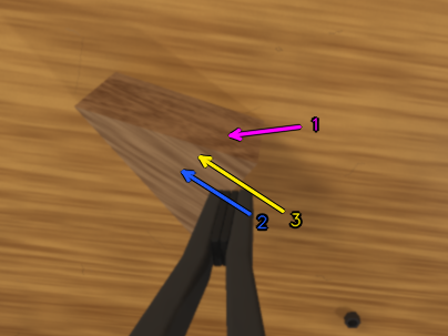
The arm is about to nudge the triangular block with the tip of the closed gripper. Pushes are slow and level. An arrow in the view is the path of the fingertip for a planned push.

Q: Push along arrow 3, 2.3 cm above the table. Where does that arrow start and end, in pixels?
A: From (282, 211) to (200, 157)

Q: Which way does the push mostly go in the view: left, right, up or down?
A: left

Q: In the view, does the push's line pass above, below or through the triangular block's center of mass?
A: Through it

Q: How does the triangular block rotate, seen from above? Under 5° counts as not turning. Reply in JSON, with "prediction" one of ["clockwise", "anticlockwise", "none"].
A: {"prediction": "none"}
